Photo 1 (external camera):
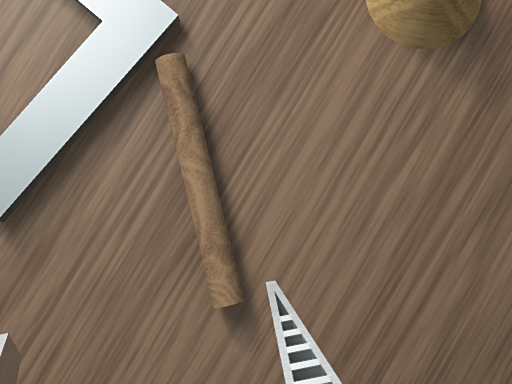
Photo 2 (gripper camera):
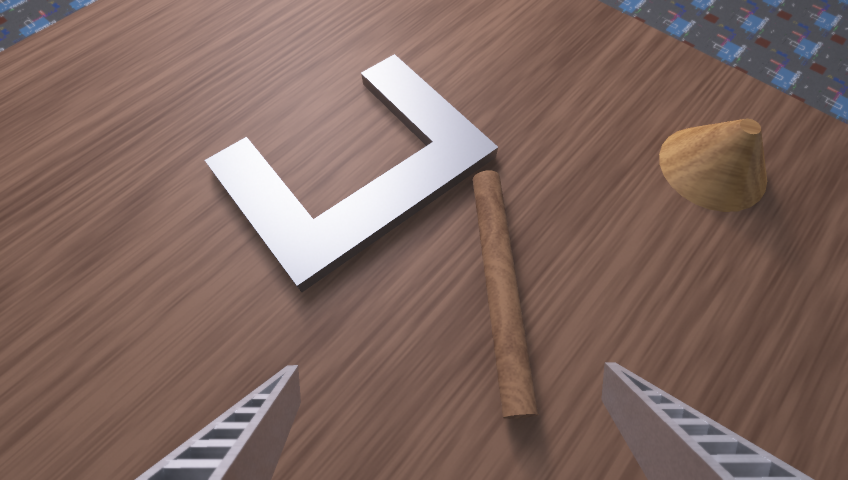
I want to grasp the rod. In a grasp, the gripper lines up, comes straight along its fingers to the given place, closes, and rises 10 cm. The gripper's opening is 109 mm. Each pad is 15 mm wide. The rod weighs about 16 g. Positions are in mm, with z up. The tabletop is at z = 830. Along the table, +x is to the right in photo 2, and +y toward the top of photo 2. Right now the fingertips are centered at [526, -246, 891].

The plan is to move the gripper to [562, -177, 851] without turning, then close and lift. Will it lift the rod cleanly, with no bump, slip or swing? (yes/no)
no
